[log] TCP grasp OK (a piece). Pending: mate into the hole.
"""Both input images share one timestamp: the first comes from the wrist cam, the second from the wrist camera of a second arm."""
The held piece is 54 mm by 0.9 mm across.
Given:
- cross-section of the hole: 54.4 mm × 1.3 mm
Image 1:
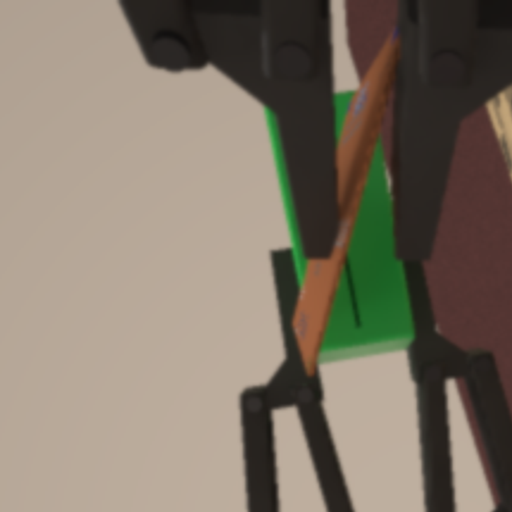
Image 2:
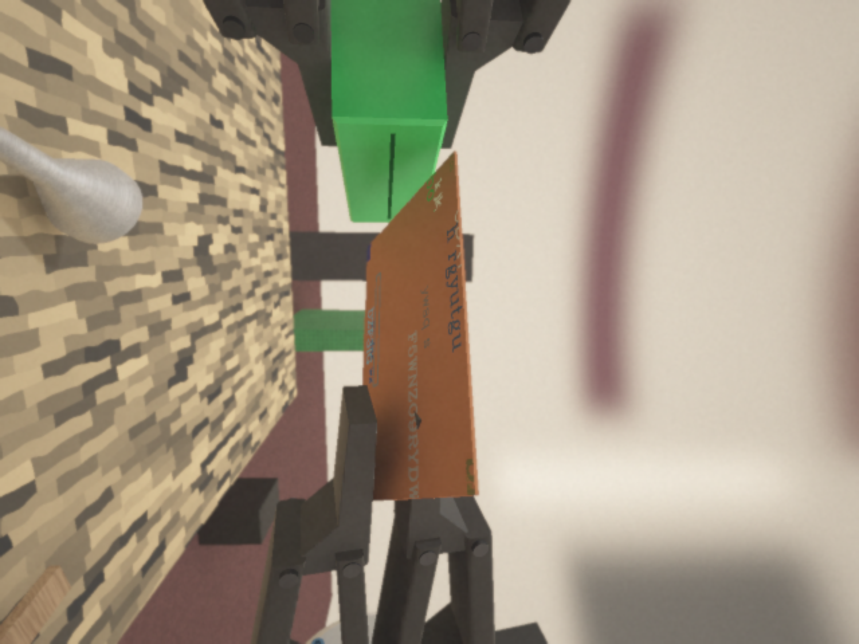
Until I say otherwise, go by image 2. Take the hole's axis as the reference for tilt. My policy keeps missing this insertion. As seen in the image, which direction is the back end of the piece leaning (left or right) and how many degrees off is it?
Left, 2 degrees
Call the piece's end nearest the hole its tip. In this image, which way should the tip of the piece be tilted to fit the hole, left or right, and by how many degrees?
Left, 2 degrees
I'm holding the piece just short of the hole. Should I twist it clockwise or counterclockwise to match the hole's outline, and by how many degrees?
Counterclockwise, 27 degrees.
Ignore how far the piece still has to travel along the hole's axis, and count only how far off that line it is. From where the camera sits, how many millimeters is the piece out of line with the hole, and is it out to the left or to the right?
4.5 mm, to the right
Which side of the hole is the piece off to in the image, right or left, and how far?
Right, 4.5 mm
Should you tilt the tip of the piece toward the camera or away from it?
toward
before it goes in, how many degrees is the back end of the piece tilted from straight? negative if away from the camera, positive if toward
+14°
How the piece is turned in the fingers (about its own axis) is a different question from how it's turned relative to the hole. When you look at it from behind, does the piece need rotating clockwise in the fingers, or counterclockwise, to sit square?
counterclockwise
